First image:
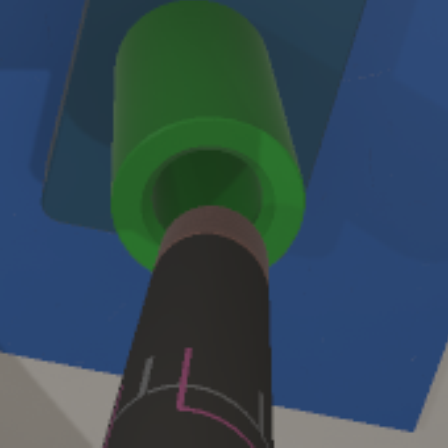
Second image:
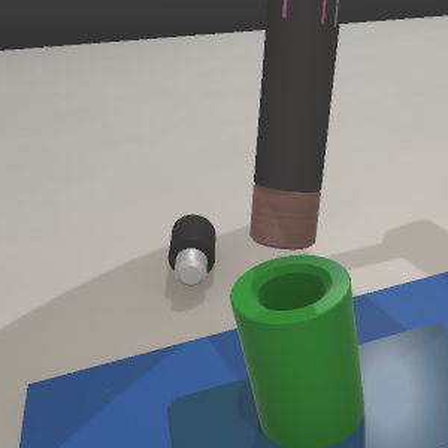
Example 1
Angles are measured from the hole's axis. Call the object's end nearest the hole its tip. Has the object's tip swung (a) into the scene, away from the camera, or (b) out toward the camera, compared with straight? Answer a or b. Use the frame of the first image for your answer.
a
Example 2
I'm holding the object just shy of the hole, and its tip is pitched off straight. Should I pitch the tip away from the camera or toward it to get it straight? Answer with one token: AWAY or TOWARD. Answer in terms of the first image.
TOWARD
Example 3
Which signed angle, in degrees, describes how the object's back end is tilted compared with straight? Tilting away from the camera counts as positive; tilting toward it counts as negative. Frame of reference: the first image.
-19.5°
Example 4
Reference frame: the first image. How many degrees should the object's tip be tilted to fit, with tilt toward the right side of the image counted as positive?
-4.7°
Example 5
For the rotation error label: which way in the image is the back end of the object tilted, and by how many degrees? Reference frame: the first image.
Left, 4.7°
